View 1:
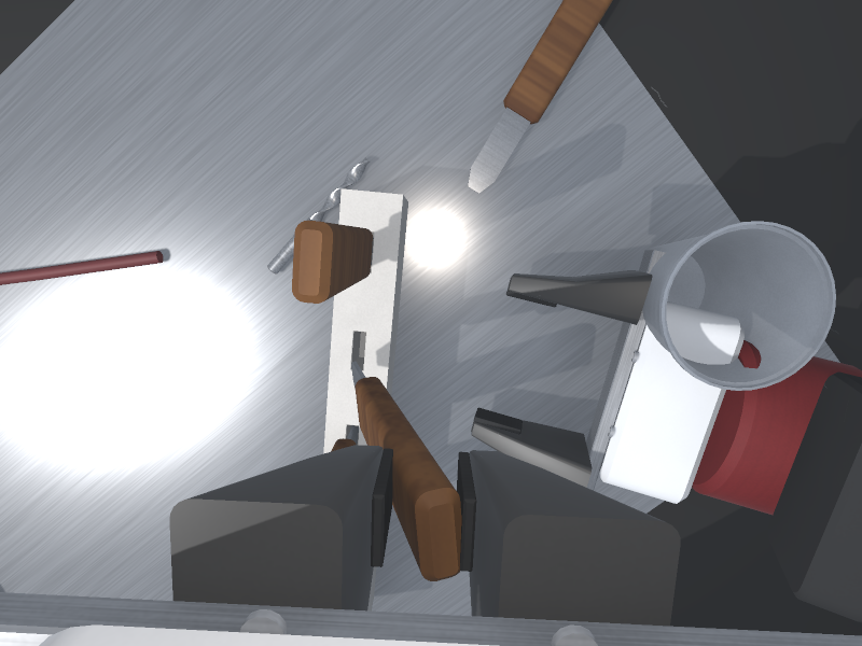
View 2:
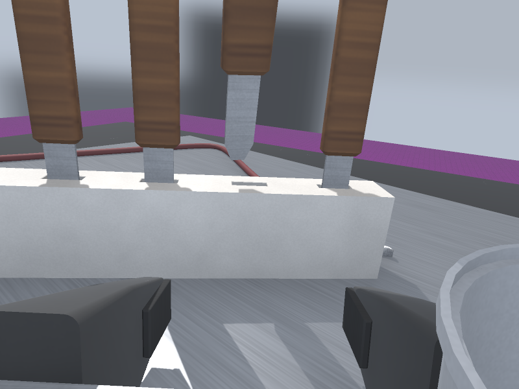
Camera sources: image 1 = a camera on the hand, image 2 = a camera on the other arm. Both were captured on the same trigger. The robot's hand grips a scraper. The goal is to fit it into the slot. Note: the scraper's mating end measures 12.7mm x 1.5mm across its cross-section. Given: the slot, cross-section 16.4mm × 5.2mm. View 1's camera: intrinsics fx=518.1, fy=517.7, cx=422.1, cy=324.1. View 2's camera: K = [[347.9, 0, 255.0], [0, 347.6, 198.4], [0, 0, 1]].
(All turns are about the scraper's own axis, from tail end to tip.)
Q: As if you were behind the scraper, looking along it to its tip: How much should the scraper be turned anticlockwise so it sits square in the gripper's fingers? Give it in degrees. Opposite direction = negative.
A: -7
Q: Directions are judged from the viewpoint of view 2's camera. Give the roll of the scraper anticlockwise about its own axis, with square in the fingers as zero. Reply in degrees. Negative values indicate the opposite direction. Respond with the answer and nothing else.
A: 7
